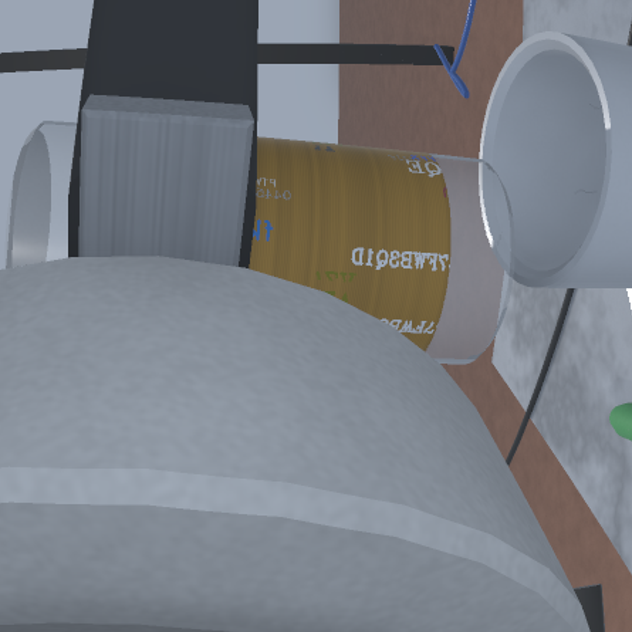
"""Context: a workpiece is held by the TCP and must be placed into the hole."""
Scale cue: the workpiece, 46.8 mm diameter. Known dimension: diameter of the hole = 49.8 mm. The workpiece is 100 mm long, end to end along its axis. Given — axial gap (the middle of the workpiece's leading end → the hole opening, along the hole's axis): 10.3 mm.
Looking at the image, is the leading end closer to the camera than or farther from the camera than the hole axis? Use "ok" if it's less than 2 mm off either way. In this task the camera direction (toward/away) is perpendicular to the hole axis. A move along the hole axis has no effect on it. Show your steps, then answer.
Leading end at (475, 261), hole at (535, 158)
Gap along the axis ≈ 10.3 mm
Pushed straight in, it lands at (513, 262)
Its miss has a component of 16.4 px farther from the camera
Scale that way ≈ 2.19 px/mm
Offset = 16.4 / 2.19 = 7.5 mm
=> farther
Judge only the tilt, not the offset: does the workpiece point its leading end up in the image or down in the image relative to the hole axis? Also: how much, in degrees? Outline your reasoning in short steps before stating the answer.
Leading end at (475, 261)
50 mm back along its center line: (258, 245)
If it were straight, that would be at (260, 254)
The difference has a component of 7.0 px up in the image
At about 4.68 px/mm, that's 7.0 / 4.68 = 1.5 mm
Its back end leans asin(1.5 / 50) = 2° that way, so its leading end points down in the image
=> 2° down
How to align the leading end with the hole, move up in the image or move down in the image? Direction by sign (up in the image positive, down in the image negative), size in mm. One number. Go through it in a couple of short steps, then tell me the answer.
Leading end at (475, 261), hole at (535, 158)
Gap along the axis ≈ 10.3 mm
Pushed straight in, it lands at (513, 262)
Its miss has a component of 105.4 px down in the image
Scale that way ≈ 4.4 px/mm
Offset = 105.4 / 4.4 = 24.0 mm
=> 24.0
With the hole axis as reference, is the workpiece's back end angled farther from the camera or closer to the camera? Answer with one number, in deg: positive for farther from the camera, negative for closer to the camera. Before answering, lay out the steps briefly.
If it were straight, the workpiece would be seen about 63° from end-on
It's seen about 67° from end-on
Its back end leans 67 - 63 = 4° farther from the camera, so its leading end points closer to the camera
=> 4
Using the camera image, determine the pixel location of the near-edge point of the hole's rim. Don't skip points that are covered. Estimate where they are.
(600, 154)
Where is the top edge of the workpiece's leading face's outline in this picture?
(482, 168)
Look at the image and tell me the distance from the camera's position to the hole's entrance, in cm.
16.6 cm
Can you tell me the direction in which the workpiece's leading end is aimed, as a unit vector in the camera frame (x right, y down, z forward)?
[1.00, 0.08, 0.02]
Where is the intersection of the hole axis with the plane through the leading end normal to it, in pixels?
(496, 155)
